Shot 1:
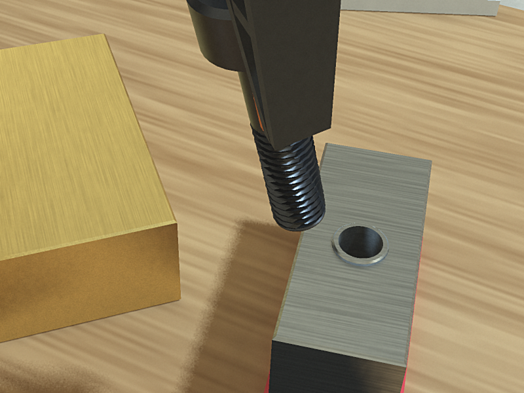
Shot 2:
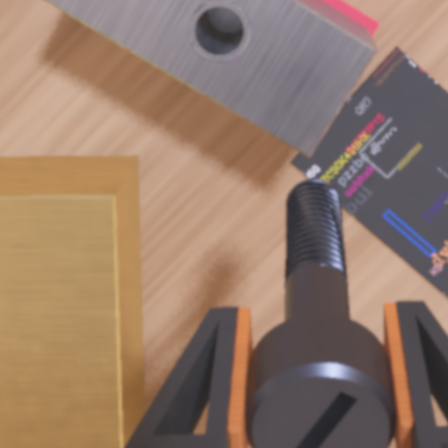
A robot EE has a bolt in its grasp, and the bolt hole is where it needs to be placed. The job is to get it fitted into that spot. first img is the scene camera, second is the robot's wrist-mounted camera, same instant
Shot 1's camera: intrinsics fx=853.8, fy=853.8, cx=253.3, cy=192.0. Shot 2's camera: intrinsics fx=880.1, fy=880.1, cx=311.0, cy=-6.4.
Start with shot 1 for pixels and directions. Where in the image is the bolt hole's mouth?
(360, 241)
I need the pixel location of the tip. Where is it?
(299, 212)
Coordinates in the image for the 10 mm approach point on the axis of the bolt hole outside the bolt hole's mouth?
(365, 211)
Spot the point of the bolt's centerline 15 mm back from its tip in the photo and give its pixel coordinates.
(287, 154)
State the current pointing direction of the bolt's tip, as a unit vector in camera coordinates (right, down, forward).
[0.18, 0.67, 0.72]
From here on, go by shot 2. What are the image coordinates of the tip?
(313, 201)
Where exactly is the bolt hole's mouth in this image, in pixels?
(219, 30)
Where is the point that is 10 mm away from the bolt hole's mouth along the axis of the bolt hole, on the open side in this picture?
(215, 39)
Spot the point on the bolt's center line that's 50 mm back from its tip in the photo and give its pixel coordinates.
(320, 423)
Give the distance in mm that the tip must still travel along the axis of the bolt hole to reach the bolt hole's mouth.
34.8 mm
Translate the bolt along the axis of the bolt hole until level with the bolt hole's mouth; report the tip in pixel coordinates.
(310, 144)
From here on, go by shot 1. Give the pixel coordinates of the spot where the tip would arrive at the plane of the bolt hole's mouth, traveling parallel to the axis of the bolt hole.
(289, 330)
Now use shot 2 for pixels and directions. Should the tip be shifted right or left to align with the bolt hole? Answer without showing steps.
Left
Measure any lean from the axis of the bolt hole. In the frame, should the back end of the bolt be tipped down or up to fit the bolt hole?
up
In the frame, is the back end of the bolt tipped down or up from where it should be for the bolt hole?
down
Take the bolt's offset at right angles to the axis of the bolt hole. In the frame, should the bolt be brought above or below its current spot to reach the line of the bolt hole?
Above
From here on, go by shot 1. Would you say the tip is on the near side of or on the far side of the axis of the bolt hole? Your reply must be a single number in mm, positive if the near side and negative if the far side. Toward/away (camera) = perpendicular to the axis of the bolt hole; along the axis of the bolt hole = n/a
+28.8
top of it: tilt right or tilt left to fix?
right
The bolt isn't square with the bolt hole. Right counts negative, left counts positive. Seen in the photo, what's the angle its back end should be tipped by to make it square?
-11°
